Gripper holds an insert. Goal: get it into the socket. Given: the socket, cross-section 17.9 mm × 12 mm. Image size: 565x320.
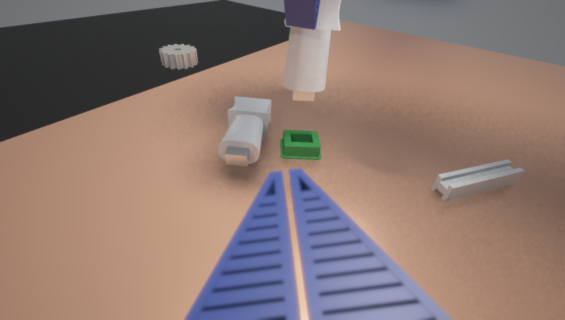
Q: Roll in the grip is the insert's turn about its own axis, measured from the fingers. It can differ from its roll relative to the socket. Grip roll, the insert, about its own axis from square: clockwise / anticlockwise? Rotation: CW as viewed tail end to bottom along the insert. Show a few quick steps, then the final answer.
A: Across its bottom, its midline runs from (292, 97) to (312, 98)
Square in the fingers, that would run from (293, 96) to (312, 100)
So it's rolled about 20° anticlockwise
Answer: anticlockwise

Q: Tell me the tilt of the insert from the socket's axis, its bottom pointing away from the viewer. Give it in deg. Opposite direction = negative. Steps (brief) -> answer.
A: If it were straight, the insert would be seen about 64° from end-on
It's seen about 69° from end-on
Its tail end leans 69 - 64 = 5° away from the viewer, so its bottom points toward the viewer
Answer: -5

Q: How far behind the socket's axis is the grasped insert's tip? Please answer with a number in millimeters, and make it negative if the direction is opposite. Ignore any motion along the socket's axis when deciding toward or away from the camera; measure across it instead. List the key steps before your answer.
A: Bottom at (302, 98), socket at (301, 137)
Gap along the axis ≈ 32.6 mm
Pushed straight in, it lands at (298, 134)
Its miss has a component of 2.9 px away from the viewer
Scale that way ≈ 0.68 px/mm
Offset = 2.9 / 0.68 = 4.3 mm
Answer: 4.3

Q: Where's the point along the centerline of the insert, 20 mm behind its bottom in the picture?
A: (305, 71)

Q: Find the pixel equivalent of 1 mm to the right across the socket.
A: 1.2

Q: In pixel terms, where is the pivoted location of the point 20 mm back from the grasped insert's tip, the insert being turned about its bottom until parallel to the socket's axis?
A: (306, 72)

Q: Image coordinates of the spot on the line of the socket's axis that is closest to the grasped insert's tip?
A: (306, 101)

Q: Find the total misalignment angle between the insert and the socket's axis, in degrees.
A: 4°
